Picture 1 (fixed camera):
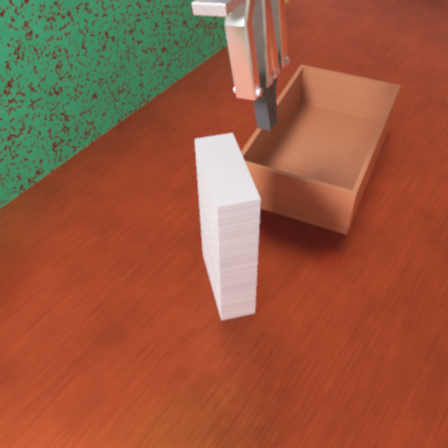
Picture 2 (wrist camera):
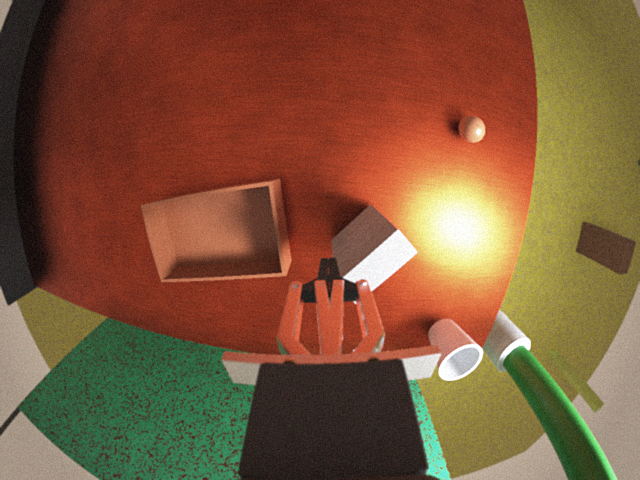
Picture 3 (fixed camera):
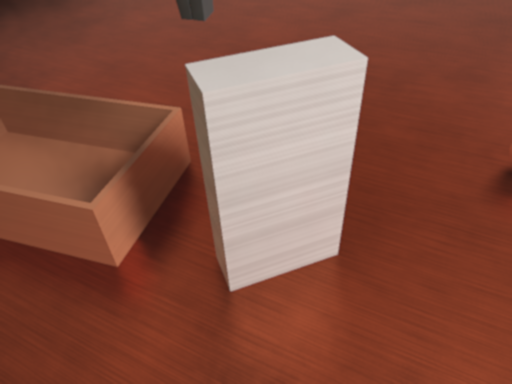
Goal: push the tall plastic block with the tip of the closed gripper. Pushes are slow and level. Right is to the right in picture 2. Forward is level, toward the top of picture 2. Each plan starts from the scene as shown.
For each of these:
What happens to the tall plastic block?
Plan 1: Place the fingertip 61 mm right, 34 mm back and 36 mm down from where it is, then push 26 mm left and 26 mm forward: It starts to tip over.
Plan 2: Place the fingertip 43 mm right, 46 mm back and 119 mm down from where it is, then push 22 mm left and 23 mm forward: It slides, and turns clockwise by about 35° (seen from above).
